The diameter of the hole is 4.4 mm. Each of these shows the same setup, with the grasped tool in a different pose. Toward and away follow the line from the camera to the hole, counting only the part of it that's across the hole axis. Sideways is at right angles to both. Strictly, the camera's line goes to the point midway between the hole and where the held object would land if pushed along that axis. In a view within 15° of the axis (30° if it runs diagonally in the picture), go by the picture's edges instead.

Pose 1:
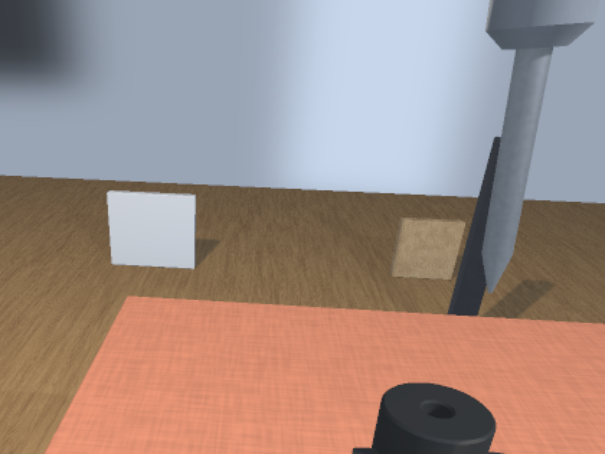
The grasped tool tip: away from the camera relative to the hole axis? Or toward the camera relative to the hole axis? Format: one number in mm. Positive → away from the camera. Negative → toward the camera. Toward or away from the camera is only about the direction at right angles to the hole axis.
1.4

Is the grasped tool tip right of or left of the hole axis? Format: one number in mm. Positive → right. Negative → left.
2.6

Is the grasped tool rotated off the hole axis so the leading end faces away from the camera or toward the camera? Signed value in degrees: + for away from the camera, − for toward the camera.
3
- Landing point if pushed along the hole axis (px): [457, 409]
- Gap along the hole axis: 18.9 mm

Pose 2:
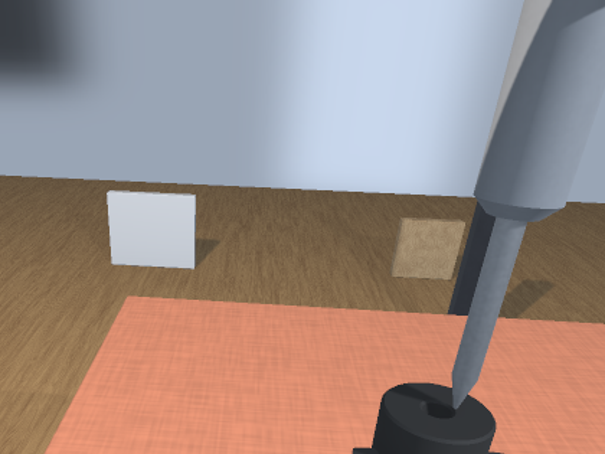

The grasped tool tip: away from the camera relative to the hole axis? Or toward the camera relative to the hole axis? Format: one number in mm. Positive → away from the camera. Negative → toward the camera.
1.4

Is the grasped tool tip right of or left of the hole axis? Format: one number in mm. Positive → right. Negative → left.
2.3

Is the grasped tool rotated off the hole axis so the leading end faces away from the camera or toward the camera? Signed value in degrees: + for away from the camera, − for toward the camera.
-1
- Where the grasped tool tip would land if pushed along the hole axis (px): [455, 408]
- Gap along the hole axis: 0.2 mm

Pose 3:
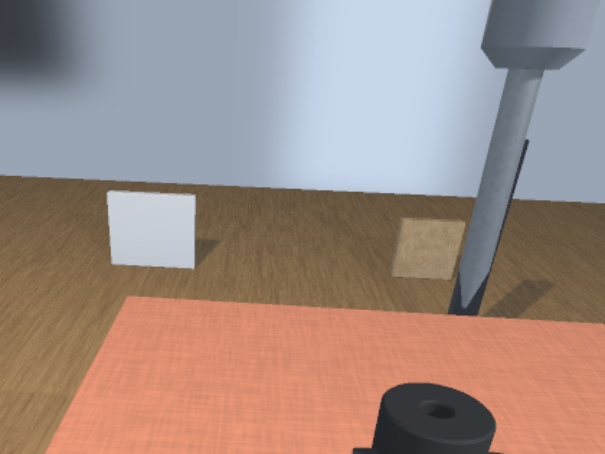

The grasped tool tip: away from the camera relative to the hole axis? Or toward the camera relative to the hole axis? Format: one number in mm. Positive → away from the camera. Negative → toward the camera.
0.0

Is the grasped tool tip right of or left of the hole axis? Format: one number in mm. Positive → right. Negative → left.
0.0

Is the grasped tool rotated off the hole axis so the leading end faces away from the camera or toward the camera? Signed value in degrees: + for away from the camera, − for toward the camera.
0
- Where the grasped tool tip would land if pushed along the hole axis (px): [437, 408]
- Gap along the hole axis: 16.6 mm

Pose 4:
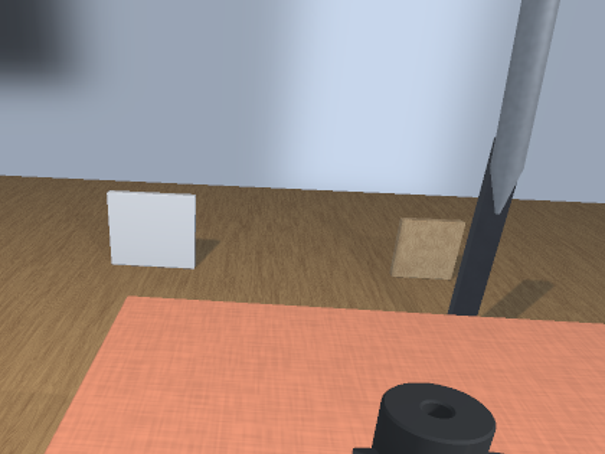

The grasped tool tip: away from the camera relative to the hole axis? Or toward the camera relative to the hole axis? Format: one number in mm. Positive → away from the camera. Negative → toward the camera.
-0.7

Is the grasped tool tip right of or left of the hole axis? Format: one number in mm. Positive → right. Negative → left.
1.0

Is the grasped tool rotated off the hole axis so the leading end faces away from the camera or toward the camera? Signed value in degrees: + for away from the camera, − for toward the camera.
2
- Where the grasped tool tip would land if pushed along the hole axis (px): [444, 413]
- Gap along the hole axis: 29.7 mm

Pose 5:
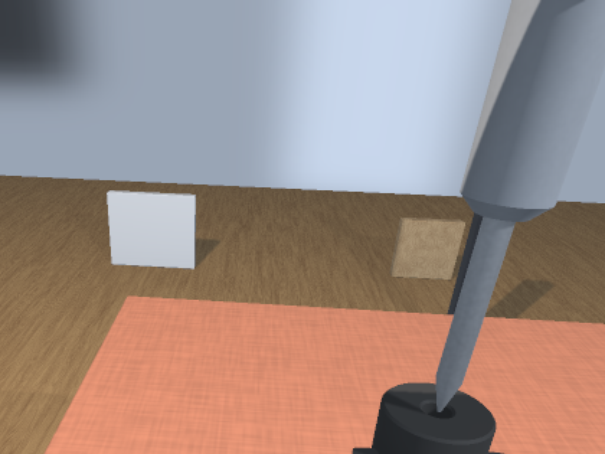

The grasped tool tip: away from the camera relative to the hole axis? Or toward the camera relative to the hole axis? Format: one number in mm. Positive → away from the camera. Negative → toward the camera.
-2.3

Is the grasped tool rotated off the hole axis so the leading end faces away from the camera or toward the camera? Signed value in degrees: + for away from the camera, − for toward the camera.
1
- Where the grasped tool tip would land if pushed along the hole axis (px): [437, 417]
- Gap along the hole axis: 1.0 mm

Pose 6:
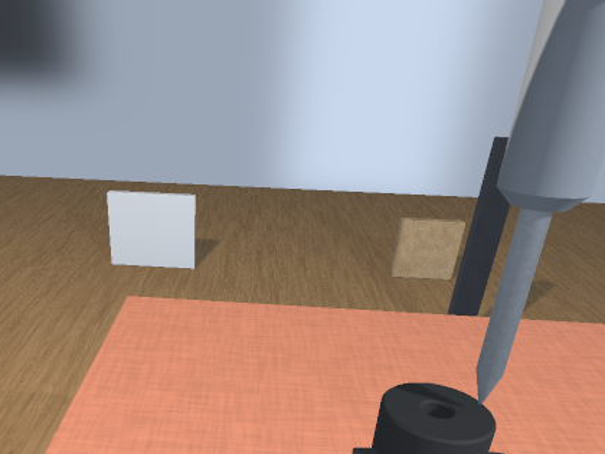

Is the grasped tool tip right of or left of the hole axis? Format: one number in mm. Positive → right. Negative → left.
5.4

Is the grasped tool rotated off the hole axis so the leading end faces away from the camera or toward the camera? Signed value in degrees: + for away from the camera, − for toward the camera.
-1
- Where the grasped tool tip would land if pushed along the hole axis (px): [477, 411]
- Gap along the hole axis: 1.5 mm

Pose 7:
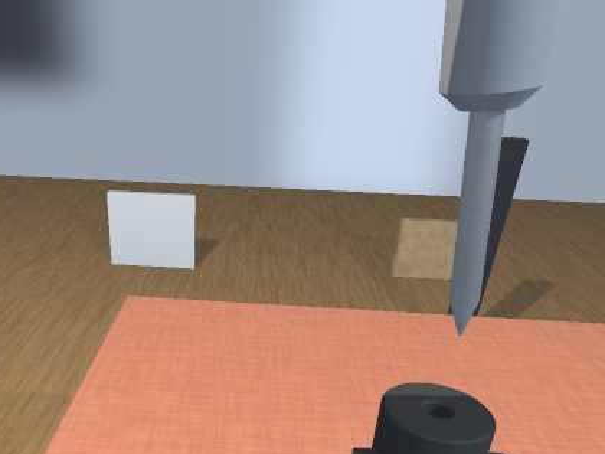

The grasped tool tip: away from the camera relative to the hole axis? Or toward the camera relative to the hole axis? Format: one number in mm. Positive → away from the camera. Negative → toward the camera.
-1.5

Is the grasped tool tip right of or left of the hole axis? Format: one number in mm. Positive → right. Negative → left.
0.4

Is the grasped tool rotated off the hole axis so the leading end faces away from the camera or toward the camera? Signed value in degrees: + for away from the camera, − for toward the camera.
7
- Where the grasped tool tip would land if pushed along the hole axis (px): [438, 414]
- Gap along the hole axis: 13.1 mm

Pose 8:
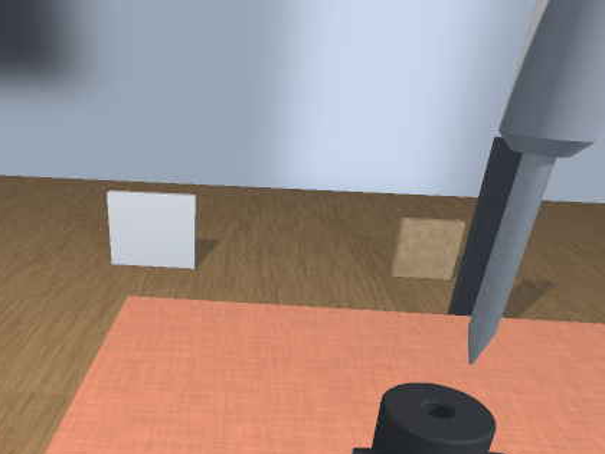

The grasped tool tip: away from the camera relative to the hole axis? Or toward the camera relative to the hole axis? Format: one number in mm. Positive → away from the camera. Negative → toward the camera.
1.6

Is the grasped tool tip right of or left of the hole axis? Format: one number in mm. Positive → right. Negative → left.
2.7
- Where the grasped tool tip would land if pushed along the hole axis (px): [458, 408]
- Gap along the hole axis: 7.8 mm
